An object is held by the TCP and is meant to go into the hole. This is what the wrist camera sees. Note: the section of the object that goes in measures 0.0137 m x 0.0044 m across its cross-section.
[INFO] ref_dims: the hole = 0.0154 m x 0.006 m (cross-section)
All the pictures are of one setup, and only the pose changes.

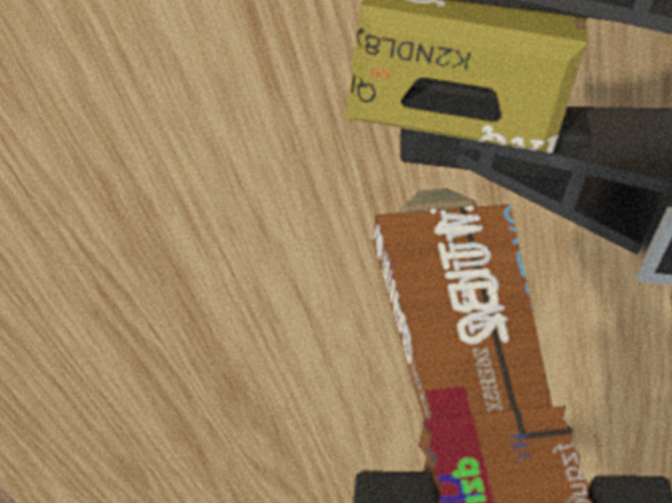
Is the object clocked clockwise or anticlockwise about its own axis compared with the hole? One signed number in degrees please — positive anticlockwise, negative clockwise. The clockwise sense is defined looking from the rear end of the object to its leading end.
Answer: 3.7

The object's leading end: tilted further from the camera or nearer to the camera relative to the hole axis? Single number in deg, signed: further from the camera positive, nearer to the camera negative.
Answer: -9.0

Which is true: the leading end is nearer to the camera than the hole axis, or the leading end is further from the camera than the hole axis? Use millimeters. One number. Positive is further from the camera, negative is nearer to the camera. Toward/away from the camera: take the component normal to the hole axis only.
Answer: 9.9
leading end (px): (433, 193)
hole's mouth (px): (453, 99)
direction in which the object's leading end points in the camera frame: [-0.14, -0.82, 0.55]

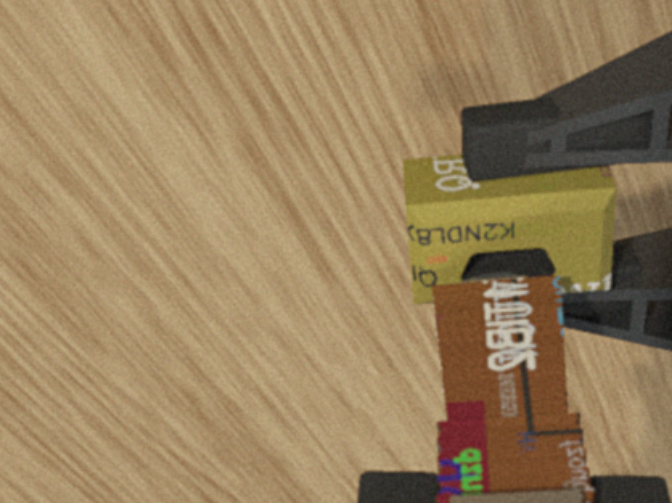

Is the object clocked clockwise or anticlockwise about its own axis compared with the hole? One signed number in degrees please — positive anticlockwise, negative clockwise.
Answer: 1.8

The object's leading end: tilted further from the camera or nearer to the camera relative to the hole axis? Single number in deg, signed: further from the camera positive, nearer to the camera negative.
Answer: 6.4

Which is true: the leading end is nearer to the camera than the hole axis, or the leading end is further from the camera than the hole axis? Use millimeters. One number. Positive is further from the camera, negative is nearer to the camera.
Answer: 1.9
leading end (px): (494, 278)
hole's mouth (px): (507, 265)
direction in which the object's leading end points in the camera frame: [0.06, -0.56, 0.82]

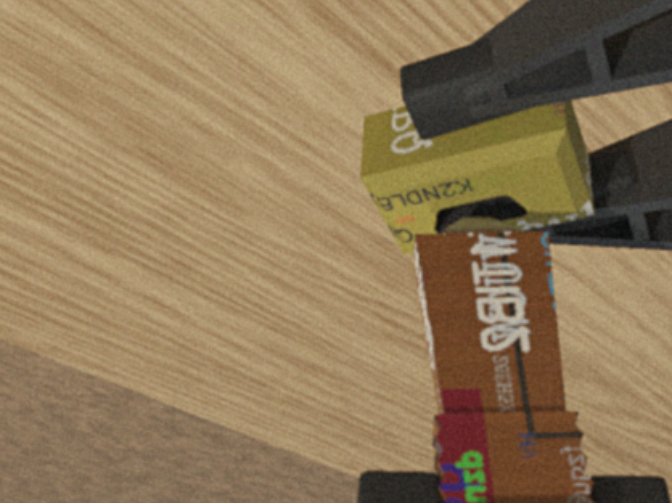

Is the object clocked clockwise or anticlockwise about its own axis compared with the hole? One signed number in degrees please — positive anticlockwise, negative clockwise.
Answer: -20.7

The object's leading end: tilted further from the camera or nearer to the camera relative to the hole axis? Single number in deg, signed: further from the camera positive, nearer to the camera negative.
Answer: 6.7

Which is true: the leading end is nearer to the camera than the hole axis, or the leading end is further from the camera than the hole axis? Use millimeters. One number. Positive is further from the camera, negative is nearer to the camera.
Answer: -3.0
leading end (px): (476, 222)
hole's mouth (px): (477, 213)
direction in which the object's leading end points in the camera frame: [-0.01, -0.74, 0.67]

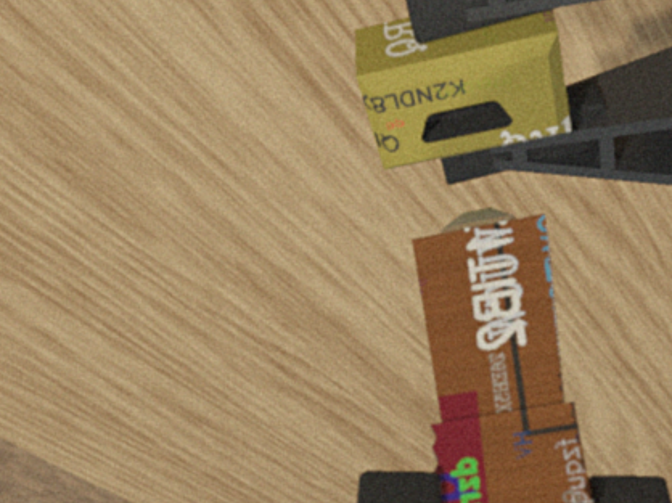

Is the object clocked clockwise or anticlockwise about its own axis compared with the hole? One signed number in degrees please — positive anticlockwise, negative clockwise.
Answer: 0.3

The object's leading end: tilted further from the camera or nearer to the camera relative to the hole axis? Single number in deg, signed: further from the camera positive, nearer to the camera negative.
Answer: -2.1

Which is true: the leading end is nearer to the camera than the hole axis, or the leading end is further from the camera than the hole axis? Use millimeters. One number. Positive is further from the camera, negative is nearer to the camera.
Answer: 1.7
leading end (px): (477, 214)
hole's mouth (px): (464, 121)
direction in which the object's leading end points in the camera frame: [-0.01, -0.77, 0.64]

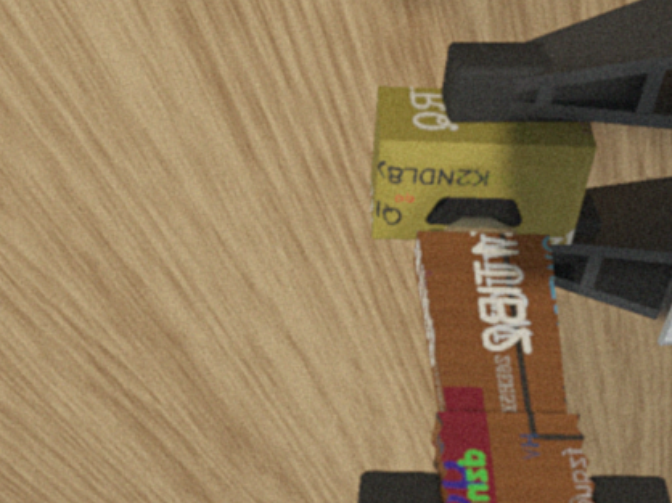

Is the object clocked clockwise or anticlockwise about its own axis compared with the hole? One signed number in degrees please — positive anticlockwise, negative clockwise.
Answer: 0.0

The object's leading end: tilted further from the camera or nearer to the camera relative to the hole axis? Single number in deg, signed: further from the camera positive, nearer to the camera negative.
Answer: 0.0

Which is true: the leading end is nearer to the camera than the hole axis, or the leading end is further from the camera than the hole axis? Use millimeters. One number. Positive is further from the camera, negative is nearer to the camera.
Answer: 0.0
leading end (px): (476, 222)
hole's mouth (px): (475, 212)
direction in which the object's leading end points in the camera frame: [-0.01, -0.74, 0.67]
